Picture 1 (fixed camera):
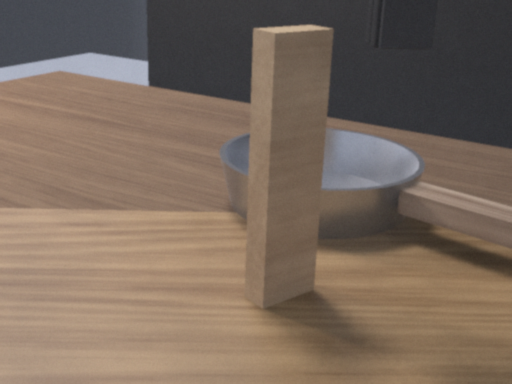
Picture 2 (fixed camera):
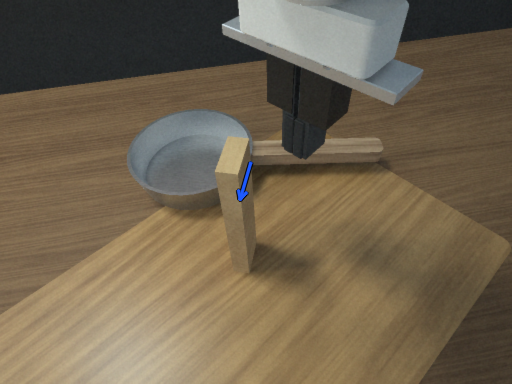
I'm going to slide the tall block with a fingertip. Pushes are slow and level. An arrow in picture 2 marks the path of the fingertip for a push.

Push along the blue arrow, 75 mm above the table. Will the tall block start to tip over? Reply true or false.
true
